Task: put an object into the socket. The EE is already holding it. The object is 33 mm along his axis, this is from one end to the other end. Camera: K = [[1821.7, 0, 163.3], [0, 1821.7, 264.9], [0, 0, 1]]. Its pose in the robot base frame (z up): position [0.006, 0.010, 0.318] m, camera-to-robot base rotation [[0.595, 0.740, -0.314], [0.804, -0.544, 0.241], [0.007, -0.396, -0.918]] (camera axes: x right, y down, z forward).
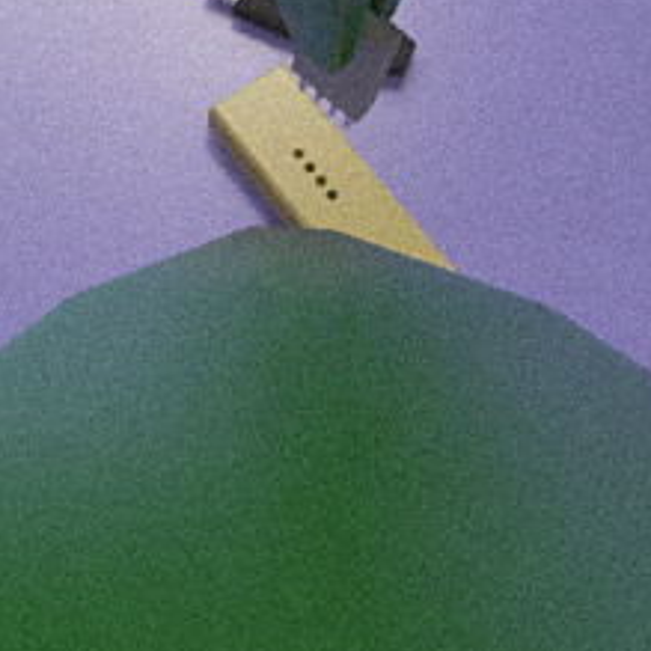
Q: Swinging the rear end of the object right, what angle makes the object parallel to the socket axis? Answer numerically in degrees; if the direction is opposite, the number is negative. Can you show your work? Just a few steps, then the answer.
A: Tip at (324, 107)
10 mm back along its center line: (334, 81)
If it were straight, that would be at (329, 79)
The difference has a component of 4.8 px right
At about 5.86 px/mm, that's 4.8 / 5.86 = 0.8 mm
Its rear end leans asin(0.8 / 10) = 5° that way, so its tip points left
Answer: -5
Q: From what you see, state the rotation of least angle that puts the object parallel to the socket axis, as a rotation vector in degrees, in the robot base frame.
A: [2, -4, 0]
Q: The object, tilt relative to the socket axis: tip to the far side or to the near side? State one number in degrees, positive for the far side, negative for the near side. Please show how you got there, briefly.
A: Tip at (324, 107)
10 mm back along its center line: (334, 81)
If it were straight, that would be at (329, 79)
The difference has a component of 0.8 px to the near side
At about 5.11 px/mm, that's 0.8 / 5.11 = 0.2 mm
Its rear end leans asin(0.2 / 10) = 1° that way, so its tip points to the far side
Answer: +1
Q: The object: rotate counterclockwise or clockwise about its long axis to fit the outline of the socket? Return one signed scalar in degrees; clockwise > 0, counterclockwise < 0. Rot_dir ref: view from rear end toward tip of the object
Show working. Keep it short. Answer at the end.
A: Across its tip, its midline runs from (299, 86) to (349, 128)
Matched to the socket, that would run from (304, 81) to (344, 132)
So it's rolled about 13° counterclockwise
Answer: +13
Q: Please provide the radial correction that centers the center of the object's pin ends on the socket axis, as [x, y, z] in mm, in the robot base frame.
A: [0.6, 0.4, 0.0]
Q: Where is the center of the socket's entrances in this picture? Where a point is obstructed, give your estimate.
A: (315, 174)
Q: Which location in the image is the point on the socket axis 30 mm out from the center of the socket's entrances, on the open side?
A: (329, 98)
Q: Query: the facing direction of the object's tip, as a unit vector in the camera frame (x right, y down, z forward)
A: [-0.08, 0.36, 0.93]
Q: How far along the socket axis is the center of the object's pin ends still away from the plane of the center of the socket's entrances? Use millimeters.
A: 26.4 mm
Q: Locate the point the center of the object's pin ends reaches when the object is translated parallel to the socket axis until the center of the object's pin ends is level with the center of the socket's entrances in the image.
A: (311, 173)
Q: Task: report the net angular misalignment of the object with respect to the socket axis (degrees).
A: 5 degrees
